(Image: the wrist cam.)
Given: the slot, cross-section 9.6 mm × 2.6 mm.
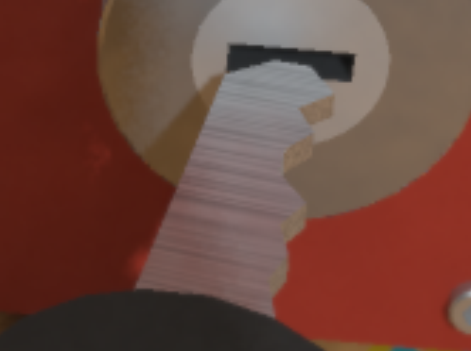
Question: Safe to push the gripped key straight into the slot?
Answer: No. Swing the gripped key's tail end 13.9° right and 3.1° to the far side, pivoting on its tip. Roll it 3.2° clockwise, as seen from its tail end. Then guide it straight in.
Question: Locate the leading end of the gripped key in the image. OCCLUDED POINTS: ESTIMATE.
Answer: (291, 74)
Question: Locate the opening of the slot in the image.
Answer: (290, 62)
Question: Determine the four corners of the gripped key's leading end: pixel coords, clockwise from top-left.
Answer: (274, 60), (310, 66), (308, 88), (273, 82)
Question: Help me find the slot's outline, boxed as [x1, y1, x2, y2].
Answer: [225, 42, 355, 82]
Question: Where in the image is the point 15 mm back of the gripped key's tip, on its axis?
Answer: (250, 195)
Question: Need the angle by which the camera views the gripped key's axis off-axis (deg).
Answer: 33.1°
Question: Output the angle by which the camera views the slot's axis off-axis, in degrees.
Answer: 33.0°
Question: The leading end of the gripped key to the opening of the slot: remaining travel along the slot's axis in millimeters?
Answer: 1.7 mm
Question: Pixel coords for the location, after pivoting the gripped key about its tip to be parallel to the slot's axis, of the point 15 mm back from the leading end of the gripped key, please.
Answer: (307, 205)
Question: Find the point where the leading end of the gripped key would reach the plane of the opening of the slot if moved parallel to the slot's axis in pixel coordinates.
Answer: (290, 61)
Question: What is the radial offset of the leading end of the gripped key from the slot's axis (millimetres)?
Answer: 0.1 mm
